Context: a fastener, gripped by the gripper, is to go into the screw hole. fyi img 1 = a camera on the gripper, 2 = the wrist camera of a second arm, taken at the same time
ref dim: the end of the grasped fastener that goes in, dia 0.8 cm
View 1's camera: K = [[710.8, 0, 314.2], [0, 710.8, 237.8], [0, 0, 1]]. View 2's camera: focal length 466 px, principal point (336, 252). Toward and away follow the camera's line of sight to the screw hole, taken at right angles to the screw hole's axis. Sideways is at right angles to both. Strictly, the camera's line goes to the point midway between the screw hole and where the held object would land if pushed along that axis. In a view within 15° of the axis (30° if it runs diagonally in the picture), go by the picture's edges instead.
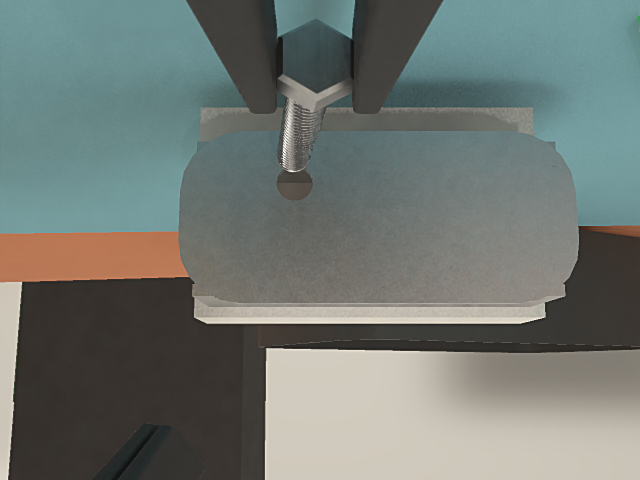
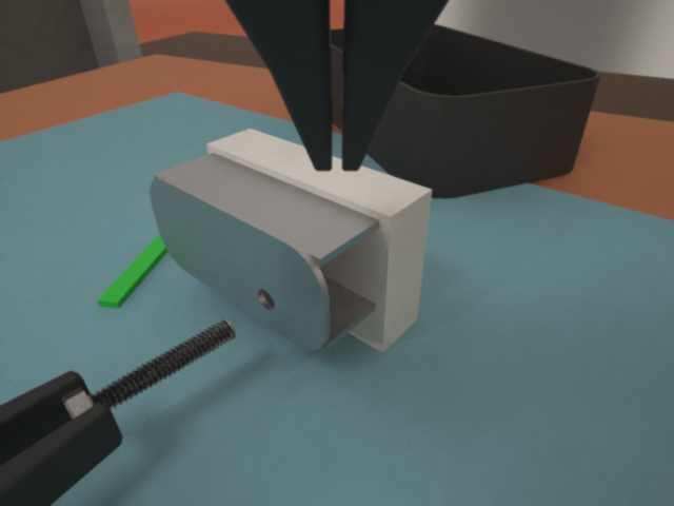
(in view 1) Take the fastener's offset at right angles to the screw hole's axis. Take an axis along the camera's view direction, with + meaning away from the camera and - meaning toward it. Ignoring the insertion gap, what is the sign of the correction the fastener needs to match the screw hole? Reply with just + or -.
-

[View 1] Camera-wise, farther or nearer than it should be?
Farther

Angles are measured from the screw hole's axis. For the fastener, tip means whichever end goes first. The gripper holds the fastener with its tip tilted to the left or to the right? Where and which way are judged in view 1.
The tip is tilted to the left.

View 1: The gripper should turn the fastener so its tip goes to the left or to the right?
So the tip goes to the right.

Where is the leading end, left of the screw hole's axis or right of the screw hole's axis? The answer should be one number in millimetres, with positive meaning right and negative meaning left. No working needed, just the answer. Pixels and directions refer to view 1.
+0.2
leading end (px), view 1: (293, 156)
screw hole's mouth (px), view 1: (294, 183)
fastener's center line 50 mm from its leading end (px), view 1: (315, 62)
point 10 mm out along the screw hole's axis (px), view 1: (293, 172)
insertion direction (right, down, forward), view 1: [0.00, 0.19, 0.98]
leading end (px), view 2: (230, 328)
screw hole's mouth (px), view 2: (266, 300)
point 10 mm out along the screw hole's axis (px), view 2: (244, 314)
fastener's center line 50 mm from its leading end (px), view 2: (79, 414)
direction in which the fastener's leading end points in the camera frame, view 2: [0.73, -0.40, 0.55]
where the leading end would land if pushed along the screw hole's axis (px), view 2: (266, 303)
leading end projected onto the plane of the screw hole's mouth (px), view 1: (295, 176)
